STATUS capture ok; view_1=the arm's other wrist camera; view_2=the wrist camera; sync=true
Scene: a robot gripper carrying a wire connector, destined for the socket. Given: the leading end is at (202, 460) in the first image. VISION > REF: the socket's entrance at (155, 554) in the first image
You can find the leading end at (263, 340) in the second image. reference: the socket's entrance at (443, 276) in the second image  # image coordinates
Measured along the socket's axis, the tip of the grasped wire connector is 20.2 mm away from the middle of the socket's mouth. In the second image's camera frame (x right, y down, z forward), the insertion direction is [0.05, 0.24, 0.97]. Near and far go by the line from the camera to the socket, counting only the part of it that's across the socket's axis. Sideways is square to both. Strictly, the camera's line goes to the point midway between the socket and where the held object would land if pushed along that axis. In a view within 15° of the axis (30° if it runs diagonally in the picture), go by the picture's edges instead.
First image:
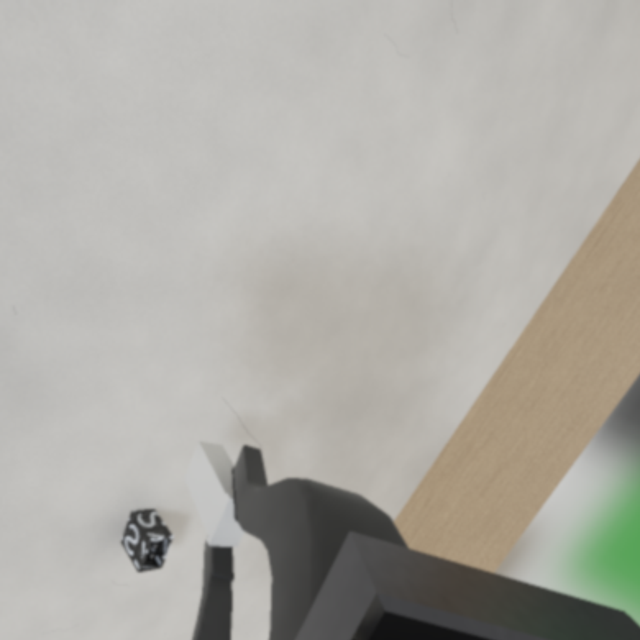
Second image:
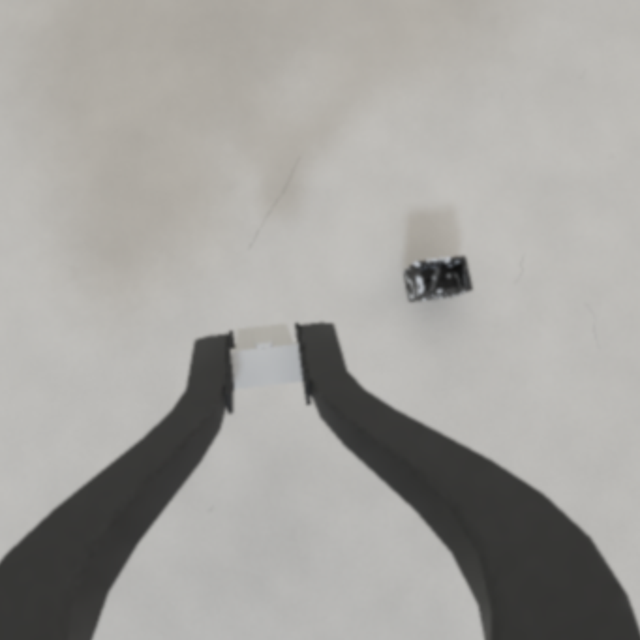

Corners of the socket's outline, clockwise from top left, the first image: (151, 541), (170, 538), (160, 566), (141, 569)
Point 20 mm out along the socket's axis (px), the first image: (183, 598)
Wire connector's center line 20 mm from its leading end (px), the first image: (227, 511)
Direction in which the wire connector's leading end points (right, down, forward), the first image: [-0.33, -0.45, 0.83]
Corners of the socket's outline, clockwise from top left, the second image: (419, 265), (462, 260), (467, 286), (423, 291)
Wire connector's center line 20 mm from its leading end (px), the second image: (266, 361)
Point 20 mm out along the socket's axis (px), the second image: (466, 264)
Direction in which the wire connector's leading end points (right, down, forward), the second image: [-0.02, 0.01, 1.00]
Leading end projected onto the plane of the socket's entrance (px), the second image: (267, 342)
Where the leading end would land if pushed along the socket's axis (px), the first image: (168, 423)
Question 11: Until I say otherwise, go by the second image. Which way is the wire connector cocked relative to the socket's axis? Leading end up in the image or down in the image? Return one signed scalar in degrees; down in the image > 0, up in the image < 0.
-13
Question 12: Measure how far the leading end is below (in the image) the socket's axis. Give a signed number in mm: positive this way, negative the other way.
17.7
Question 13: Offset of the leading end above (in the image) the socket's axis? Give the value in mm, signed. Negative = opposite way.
-17.7
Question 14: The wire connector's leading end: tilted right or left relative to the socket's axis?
Left
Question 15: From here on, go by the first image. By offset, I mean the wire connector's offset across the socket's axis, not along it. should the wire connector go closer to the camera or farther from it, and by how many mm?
farther from the camera, 44.1 mm
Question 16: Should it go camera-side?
No.
